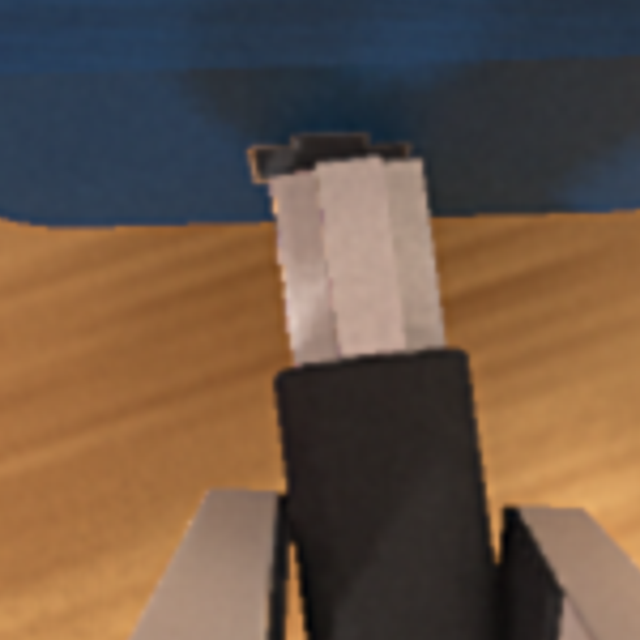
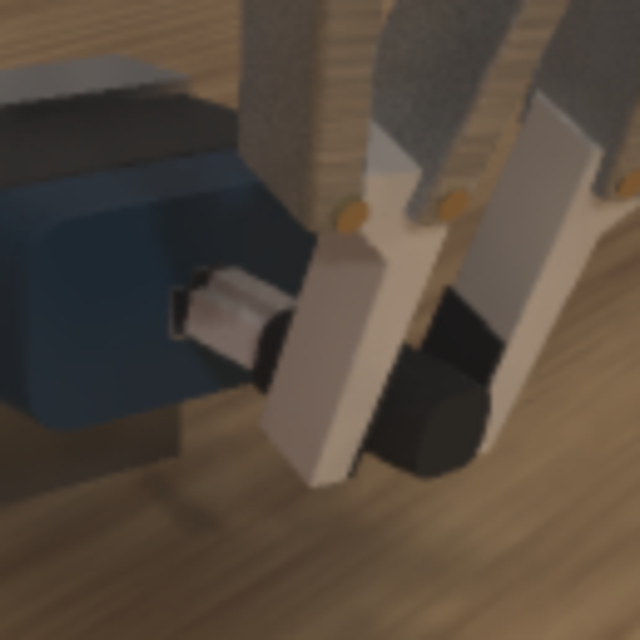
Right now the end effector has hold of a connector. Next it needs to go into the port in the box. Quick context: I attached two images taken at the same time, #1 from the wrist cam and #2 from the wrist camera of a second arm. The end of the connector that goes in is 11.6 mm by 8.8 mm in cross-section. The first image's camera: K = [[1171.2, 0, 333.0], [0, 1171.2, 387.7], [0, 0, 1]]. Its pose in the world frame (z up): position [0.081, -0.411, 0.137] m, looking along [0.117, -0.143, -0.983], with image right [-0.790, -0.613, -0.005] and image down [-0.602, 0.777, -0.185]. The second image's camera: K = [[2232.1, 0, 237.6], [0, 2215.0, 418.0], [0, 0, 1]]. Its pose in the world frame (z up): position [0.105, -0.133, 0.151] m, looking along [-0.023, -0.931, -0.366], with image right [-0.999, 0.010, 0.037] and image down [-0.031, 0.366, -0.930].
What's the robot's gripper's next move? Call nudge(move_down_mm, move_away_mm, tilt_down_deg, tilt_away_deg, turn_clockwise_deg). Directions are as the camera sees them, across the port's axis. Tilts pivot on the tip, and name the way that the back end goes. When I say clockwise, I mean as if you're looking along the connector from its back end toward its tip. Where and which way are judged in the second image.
nudge(0.9, -0.7, -5, -9, -3)
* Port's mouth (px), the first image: [330, 163]
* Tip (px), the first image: [343, 174]
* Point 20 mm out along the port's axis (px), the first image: [337, 409]
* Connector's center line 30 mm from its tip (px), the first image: [392, 550]
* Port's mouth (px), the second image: [205, 306]
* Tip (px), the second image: [215, 304]
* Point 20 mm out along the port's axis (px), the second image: [296, 345]
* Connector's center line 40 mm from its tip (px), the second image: [424, 418]
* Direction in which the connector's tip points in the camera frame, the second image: [-0.70, -0.41, 0.58]
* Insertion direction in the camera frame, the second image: [-0.64, -0.30, 0.70]
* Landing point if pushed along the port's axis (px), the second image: [210, 302]
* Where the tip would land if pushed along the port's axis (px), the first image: [343, 161]
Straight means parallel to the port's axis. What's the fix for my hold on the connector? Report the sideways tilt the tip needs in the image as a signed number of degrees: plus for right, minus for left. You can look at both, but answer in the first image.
5°
